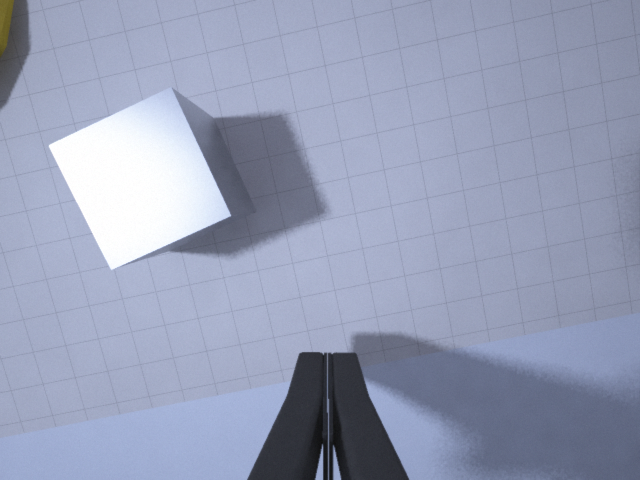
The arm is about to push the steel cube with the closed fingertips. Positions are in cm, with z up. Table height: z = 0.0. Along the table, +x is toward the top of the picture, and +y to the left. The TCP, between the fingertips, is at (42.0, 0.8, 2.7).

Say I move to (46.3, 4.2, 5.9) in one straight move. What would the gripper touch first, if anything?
Nothing
